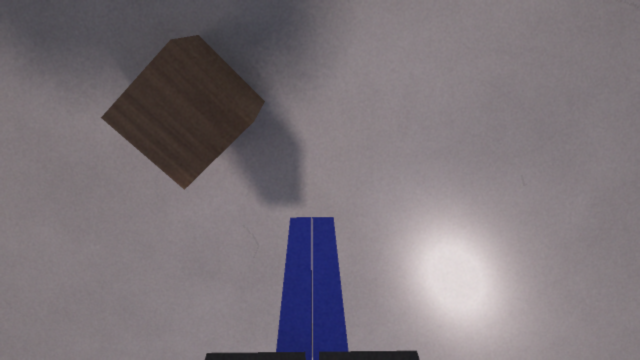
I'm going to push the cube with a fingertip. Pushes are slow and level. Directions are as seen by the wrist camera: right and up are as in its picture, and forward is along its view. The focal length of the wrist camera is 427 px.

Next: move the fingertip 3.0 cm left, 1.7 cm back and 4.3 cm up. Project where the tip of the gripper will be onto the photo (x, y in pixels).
[198, 99]

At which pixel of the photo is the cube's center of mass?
[191, 108]

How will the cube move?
It slides, and turns counterclockwise by about 45° (seen from above).
